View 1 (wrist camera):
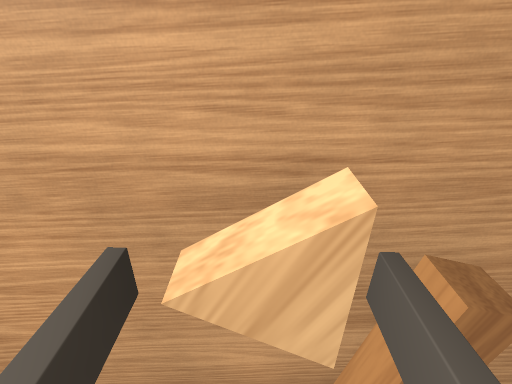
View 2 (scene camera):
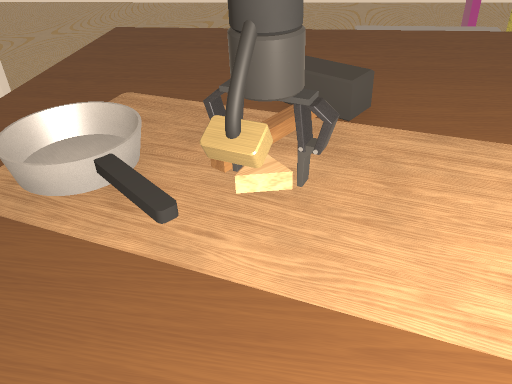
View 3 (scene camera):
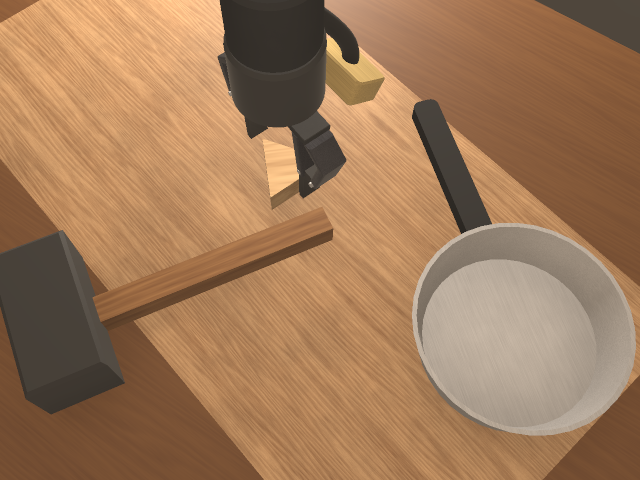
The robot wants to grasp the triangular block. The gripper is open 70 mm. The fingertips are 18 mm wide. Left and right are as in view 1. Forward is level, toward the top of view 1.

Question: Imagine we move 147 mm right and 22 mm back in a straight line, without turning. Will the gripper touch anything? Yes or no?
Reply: Yes
